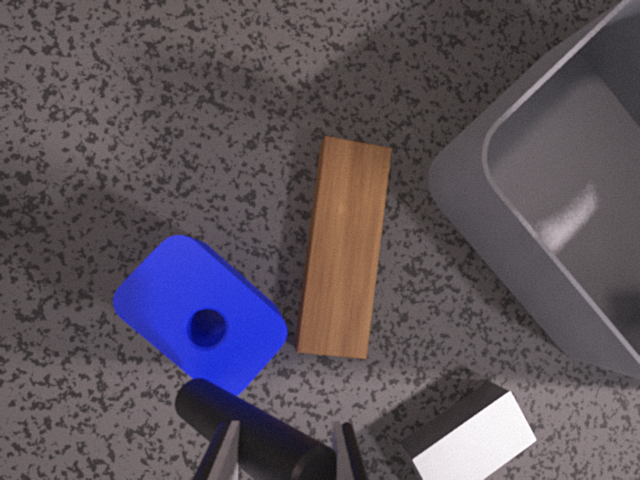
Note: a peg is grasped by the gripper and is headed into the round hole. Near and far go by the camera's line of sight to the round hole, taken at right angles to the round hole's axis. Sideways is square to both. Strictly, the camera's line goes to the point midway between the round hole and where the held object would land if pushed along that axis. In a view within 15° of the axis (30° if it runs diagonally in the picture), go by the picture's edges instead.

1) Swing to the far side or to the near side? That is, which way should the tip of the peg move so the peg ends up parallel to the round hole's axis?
near side

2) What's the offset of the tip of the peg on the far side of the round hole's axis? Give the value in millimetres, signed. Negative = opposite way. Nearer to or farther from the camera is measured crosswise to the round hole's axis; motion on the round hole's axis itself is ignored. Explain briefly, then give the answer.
Tip at (194,398), round hole at (206,328)
Gap along the axis ≈ 15.7 mm
Pushed straight in, it lands at (199,384)
Its miss has a component of 54.2 px to the far side
Scale that way ≈ 2.5 px/mm
Offset = 54.2 / 2.5 = 21.7 mm
Final answer: 21.7

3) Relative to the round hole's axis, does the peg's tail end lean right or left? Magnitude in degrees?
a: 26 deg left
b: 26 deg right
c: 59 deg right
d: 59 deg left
b

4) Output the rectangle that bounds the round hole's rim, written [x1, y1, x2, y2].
[185, 309, 225, 348]

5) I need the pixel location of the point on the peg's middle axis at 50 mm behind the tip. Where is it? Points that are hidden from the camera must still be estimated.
(264,445)

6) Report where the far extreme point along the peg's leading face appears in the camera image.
(187,416)

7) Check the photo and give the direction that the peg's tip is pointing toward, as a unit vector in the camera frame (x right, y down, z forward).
[-0.63, 0.05, 0.77]

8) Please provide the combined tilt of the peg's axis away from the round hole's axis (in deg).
29 deg
